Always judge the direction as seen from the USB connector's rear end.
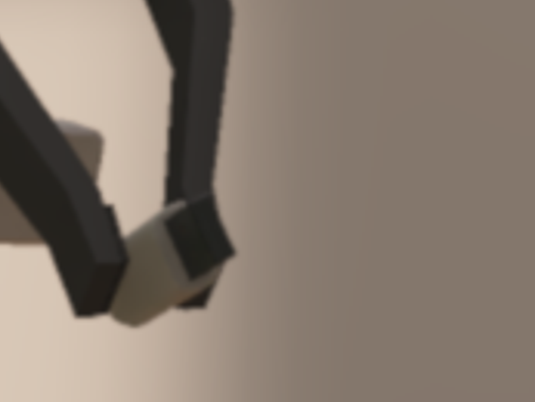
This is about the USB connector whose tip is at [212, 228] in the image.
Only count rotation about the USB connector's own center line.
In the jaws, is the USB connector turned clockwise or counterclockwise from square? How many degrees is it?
22° clockwise
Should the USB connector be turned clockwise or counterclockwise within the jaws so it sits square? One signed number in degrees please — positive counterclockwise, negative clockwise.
22
